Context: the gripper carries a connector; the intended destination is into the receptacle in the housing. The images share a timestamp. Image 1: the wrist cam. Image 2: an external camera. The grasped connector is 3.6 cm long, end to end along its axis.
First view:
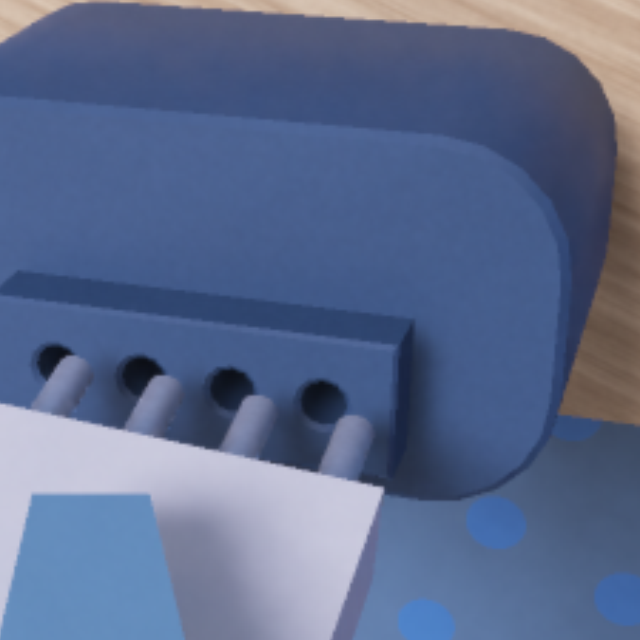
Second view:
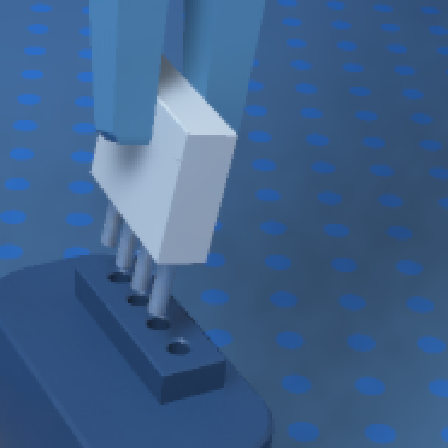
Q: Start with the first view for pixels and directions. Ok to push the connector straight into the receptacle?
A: Not yet. Swing the connector's back end 10° toward the top of the picture, pivoting on its leading end. Twist it 5° counterclockwise, as seen from its back end. Shift the connector 3.9 mm left and 1.7 mm toward the bottom of the picture. Then push it straight in.

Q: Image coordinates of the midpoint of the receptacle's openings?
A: (186, 386)

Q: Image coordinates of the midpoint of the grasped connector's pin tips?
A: (212, 400)

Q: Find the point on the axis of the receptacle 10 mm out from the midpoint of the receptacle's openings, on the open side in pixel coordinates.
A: (149, 435)

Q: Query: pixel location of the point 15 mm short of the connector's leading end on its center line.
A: (157, 509)

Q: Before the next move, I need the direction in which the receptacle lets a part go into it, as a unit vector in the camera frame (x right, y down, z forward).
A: [0.35, -0.36, 0.86]

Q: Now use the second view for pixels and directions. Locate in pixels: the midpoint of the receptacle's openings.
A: (148, 310)

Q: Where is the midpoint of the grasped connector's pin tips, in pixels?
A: (131, 275)

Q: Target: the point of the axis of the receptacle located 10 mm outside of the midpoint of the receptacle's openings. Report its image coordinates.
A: (151, 263)

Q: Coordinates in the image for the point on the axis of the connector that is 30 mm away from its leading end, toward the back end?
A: (167, 123)

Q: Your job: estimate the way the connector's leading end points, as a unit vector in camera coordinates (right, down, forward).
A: [-0.23, 0.89, 0.40]

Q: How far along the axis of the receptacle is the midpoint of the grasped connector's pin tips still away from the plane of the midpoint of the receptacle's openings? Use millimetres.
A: 5.3 mm

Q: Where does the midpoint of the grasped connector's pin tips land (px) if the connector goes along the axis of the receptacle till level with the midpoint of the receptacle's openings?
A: (130, 300)

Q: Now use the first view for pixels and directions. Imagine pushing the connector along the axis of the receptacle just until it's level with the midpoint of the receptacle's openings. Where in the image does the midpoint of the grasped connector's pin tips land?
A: (230, 375)

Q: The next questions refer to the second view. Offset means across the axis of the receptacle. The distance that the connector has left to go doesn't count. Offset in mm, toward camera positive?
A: -2.8 mm

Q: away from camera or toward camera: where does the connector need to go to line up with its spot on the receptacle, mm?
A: toward camera, 2.8 mm
